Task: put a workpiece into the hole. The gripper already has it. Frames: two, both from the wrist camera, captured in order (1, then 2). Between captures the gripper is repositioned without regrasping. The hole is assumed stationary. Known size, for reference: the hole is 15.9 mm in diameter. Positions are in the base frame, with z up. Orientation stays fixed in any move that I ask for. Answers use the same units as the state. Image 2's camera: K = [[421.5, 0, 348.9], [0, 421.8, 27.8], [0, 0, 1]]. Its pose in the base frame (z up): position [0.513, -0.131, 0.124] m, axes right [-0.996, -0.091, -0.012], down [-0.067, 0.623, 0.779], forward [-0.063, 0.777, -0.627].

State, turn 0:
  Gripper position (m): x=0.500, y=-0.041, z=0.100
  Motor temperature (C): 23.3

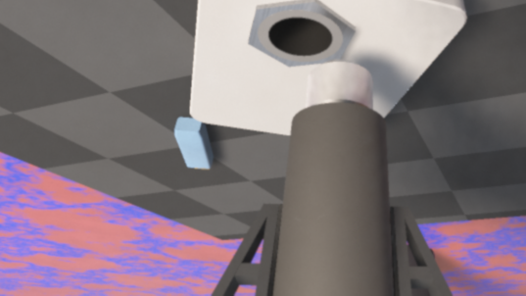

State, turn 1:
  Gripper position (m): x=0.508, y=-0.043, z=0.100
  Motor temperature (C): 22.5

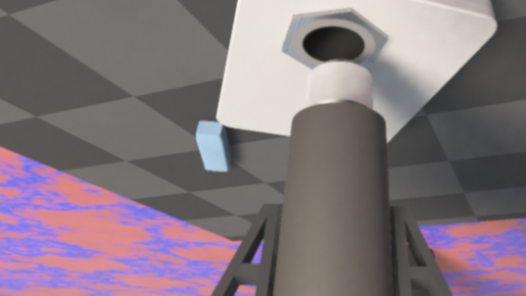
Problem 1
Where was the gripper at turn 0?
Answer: x=0.500, y=-0.041, z=0.100
